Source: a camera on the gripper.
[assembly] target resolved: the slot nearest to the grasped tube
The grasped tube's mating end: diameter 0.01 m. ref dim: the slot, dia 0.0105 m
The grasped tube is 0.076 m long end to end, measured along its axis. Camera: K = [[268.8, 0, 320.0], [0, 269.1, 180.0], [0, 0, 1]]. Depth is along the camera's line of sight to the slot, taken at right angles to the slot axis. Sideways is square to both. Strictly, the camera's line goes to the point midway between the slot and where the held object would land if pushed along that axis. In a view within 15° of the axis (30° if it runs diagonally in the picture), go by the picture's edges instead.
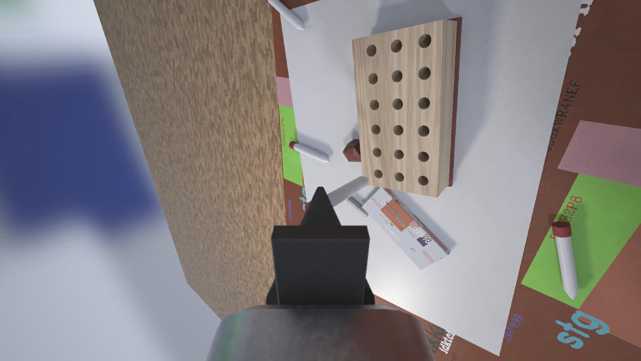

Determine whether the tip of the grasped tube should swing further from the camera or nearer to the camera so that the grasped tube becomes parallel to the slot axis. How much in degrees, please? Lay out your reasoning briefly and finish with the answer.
Tip at (367, 178)
50 mm back along its center line: (335, 197)
If it were straight, that would be at (330, 204)
The difference has a component of 6.5 px nearer to the camera
At about 0.95 px/mm, that's 6.5 / 0.95 = 6.8 mm
Its back end leans asin(6.8 / 50) = 8° that way, so its tip points further from the camera
Answer: 8 degrees nearer

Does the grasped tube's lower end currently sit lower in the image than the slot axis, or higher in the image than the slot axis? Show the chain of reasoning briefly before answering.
Tip at (367, 178), slot at (398, 154)
Gap along the axis ≈ 64.2 mm
Pushed straight in, it lands at (400, 155)
Its miss has a component of 2.0 px toward the bottom of the picture
Scale that way ≈ 1.0 px/mm
Offset = 2.0 / 1.0 = 2.0 mm
Answer: Lower

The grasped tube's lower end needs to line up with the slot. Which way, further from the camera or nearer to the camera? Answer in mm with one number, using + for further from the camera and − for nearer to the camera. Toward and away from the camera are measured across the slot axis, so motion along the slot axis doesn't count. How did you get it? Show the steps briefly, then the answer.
Tip at (367, 178), slot at (398, 154)
Gap along the axis ≈ 64.2 mm
Pushed straight in, it lands at (400, 155)
Its miss has a component of 0.7 px nearer to the camera
Scale that way ≈ 0.89 px/mm
Offset = 0.7 / 0.89 = 0.8 mm
Answer: 0.8

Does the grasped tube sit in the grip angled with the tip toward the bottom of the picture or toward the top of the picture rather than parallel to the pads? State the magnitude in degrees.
7 degrees down

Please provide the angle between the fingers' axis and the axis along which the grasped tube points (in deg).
37

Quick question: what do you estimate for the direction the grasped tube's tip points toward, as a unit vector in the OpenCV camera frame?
[0.58, -0.27, 0.77]
